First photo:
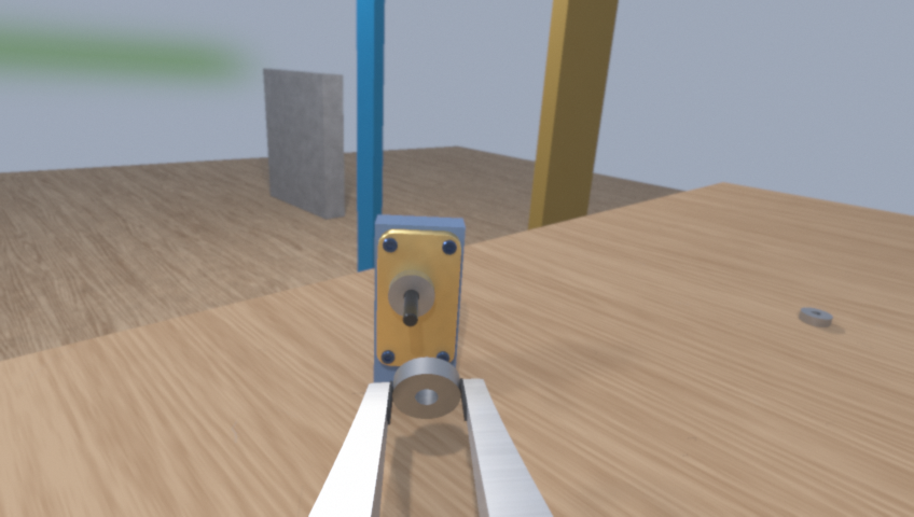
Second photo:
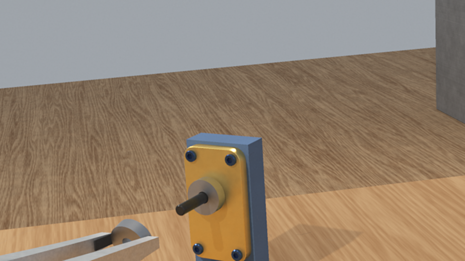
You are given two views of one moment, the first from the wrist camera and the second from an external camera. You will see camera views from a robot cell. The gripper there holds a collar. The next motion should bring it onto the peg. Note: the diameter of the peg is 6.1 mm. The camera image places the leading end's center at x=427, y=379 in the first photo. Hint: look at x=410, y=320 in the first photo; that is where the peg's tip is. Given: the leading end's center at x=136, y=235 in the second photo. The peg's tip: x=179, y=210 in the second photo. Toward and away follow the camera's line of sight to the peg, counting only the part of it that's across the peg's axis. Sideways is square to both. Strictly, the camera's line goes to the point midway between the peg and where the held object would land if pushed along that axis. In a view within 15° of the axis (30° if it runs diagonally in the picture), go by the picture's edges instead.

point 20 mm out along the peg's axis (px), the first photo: x=409, y=345
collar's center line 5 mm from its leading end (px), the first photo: x=426, y=392
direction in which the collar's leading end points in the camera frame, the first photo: [-0.05, -0.58, 0.82]
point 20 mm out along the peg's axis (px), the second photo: x=158, y=222
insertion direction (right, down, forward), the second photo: [0.51, -0.24, 0.83]
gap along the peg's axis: 48 mm
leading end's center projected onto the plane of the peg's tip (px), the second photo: x=188, y=206
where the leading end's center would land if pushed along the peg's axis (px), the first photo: x=426, y=313
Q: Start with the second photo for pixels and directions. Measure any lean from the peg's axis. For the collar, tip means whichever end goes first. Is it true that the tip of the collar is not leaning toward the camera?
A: No
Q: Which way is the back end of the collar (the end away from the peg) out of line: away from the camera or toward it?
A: Away from the camera
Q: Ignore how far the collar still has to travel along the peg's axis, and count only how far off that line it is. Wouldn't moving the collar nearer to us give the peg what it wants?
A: No
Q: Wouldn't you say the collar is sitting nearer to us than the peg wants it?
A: Yes
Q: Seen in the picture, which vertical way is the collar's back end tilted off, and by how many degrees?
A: Down, 13.0°
